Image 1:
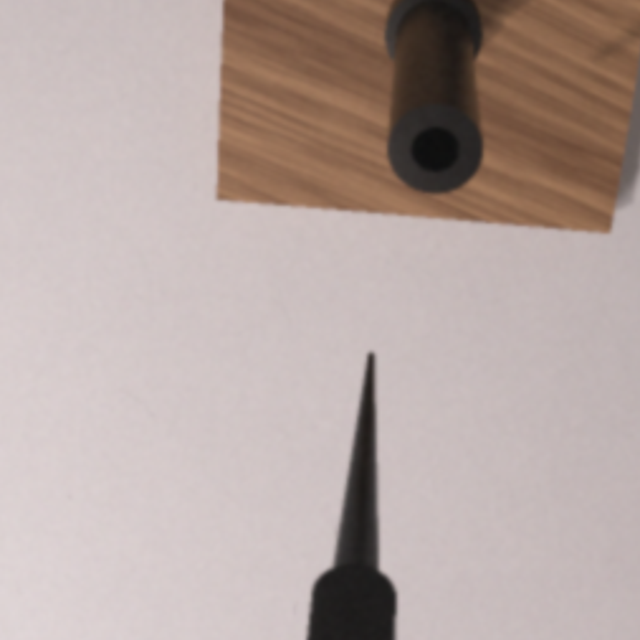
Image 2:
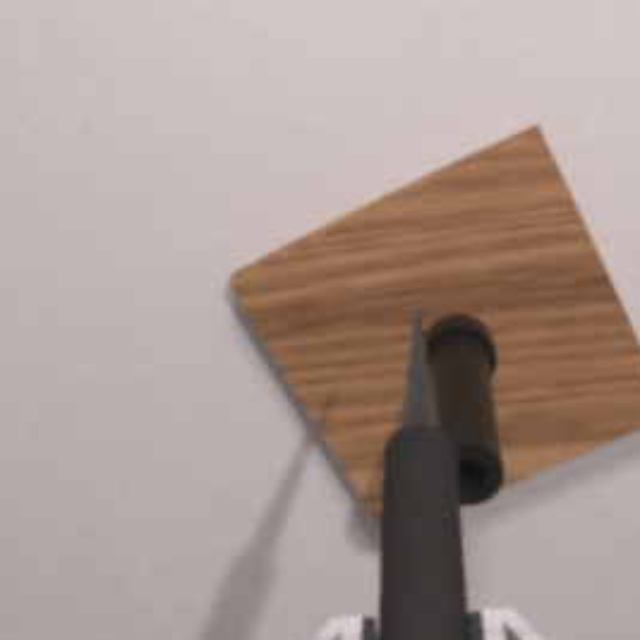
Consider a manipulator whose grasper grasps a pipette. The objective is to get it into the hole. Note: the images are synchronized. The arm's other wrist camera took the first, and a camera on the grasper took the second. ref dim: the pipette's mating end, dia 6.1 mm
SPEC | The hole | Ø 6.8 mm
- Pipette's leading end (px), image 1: (371, 355)
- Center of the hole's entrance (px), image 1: (435, 149)
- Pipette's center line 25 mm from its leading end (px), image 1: (364, 451)
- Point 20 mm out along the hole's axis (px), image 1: (436, 209)
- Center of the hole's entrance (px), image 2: (468, 475)
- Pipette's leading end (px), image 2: (417, 313)
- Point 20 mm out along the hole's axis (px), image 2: (473, 530)
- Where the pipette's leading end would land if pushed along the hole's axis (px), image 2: (417, 312)
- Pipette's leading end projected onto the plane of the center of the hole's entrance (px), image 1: (371, 355)
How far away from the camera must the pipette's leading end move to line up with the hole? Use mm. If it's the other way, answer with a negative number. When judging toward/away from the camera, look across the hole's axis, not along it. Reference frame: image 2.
34
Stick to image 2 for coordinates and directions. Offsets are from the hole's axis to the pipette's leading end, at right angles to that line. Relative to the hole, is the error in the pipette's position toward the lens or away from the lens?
Toward the lens
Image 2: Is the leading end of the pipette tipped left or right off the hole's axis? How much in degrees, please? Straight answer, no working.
0.0°
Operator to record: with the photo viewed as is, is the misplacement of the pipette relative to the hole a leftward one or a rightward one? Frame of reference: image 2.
Leftward
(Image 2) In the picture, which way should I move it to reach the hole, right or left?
right
